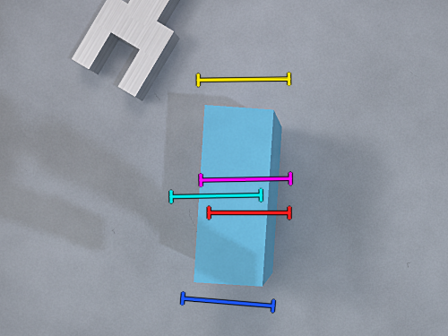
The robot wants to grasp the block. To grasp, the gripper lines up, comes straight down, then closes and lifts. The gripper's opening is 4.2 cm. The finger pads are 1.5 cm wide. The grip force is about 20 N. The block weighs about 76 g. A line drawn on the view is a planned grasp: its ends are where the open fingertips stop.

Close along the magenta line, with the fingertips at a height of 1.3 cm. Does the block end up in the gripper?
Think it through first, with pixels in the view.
Open fingertips: [200, 180] and [290, 178]
Way in: clear.
The fingers overlap it by 2.7 cm from their tips.
Width at the pads: 2.9 cm
Once gripped, the pads press on it head-on.
Weight: about 76 g
Center of mass: [242, 197], 0.9 cm horizontally from the middle of where it's gripped
The pads can hold that.
Answer: Yes.
